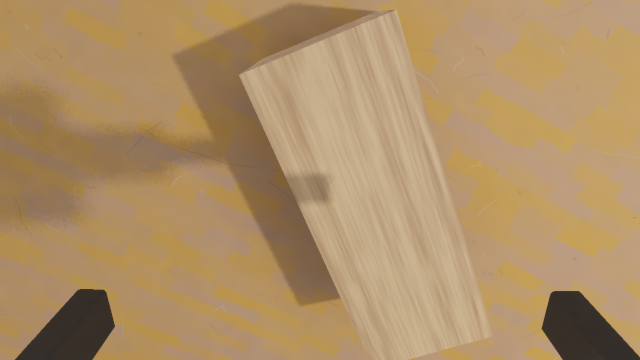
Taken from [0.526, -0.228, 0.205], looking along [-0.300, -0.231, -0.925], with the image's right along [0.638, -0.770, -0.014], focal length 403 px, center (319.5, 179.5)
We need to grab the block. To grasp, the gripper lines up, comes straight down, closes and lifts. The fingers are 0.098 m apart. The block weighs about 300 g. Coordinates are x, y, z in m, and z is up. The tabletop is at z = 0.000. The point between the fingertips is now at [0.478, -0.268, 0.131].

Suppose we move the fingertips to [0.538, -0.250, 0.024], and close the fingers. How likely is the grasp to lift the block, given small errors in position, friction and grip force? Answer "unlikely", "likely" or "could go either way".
unlikely
